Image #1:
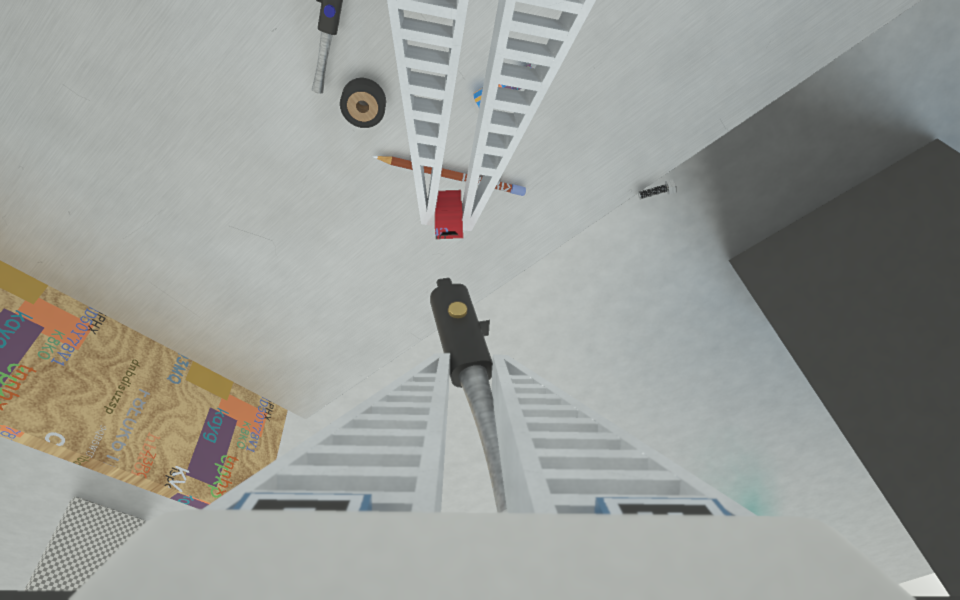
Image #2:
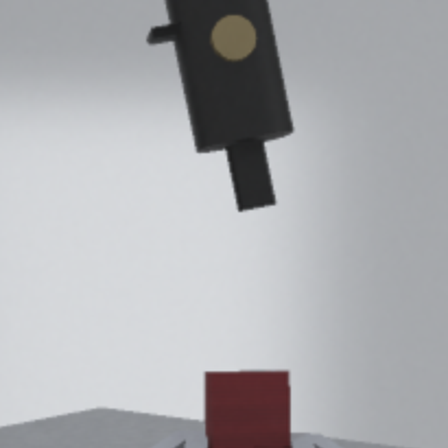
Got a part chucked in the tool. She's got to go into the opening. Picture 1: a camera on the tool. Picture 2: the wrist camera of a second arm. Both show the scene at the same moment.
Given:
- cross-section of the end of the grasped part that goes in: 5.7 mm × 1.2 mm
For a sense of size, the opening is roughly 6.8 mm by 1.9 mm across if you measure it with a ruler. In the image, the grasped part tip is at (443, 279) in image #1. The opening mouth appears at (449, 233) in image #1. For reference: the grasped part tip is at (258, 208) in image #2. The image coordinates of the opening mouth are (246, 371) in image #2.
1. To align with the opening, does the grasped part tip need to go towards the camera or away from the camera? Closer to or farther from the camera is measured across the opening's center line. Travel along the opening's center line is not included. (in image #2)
Towards
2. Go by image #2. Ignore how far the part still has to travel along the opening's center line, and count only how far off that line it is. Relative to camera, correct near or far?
Near
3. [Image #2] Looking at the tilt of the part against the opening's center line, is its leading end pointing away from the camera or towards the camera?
Away
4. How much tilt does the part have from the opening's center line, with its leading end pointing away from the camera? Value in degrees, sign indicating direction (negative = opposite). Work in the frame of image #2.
5
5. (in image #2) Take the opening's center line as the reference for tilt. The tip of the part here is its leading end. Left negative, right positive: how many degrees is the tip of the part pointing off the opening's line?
11°
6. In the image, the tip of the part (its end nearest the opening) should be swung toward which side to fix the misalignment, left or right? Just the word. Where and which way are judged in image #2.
left
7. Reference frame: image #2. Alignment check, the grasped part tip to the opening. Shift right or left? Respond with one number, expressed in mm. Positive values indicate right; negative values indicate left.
-2.1
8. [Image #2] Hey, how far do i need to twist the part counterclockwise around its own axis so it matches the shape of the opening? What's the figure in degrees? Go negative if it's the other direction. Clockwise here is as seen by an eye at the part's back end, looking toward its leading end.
3
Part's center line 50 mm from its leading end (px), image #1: (477, 388)
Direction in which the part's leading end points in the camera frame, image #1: [-0.25, -0.70, 0.67]
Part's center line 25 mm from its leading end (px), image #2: (222, 33)
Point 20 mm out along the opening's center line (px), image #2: (244, 228)
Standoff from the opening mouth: 23.1 mm
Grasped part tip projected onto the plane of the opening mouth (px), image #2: (261, 370)
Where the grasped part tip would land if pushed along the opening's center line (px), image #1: (443, 237)
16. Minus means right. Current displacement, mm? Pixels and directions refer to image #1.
2.4 mm
